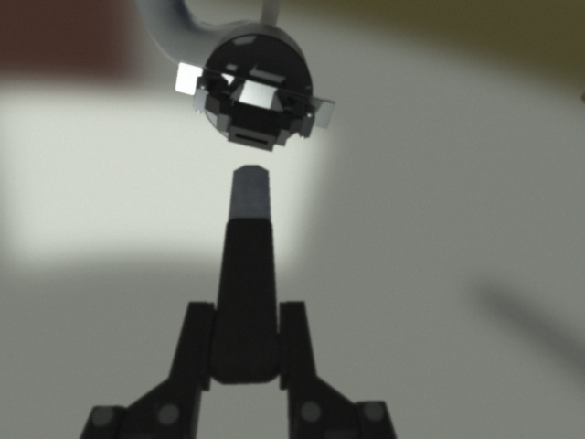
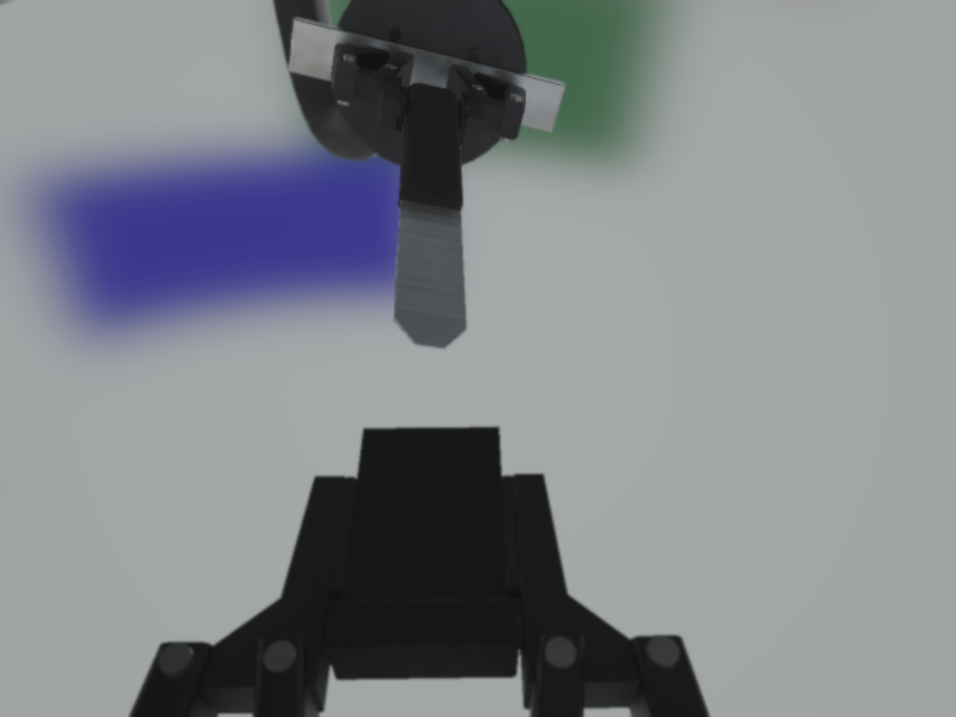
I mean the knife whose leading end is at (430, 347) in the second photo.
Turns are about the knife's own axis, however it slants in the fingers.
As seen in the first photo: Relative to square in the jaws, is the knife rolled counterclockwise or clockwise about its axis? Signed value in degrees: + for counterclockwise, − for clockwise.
0
